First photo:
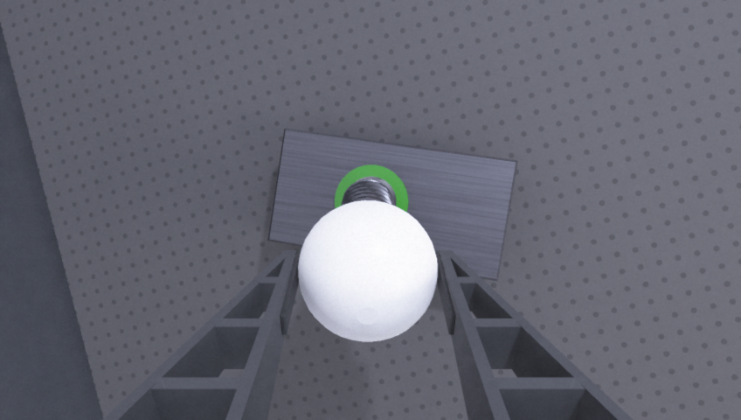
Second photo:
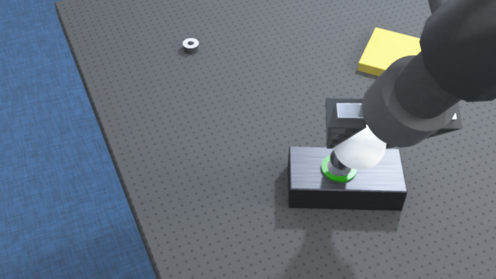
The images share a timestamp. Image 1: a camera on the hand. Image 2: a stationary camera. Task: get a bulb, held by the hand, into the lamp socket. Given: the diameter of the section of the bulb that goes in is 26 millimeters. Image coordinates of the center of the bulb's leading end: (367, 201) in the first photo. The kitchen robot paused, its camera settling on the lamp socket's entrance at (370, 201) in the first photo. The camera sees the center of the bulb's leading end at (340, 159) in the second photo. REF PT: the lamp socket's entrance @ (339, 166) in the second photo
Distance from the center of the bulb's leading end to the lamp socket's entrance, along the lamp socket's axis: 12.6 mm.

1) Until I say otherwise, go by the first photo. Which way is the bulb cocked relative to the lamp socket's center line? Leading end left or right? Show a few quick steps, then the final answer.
Leading end at (367, 201)
50 mm back along its center line: (367, 259)
If it were straight, that would be at (349, 201)
The difference has a component of 16.0 px right
At about 2.57 px/mm, that's 16.0 / 2.57 = 6.2 mm
Its tail end leans asin(6.2 / 50) = 7° that way, so its leading end points left
Answer: left
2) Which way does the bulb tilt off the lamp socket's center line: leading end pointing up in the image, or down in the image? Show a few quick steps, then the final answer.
Leading end at (367, 201)
50 mm back along its center line: (367, 259)
If it were straight, that would be at (349, 201)
The difference has a component of 58.1 px down in the image
At about 2.61 px/mm, that's 58.1 / 2.61 = 22.3 mm
Its tail end leans asin(22.3 / 50) = 26° that way, so its leading end points up in the image
Answer: up
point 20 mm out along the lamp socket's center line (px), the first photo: (365, 201)
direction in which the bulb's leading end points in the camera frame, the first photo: [0.00, -0.46, 0.89]
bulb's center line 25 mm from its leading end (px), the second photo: (348, 152)
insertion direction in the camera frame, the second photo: [-0.01, 0.69, 0.73]
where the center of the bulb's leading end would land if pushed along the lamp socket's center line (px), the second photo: (339, 166)
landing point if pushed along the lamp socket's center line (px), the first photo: (371, 201)
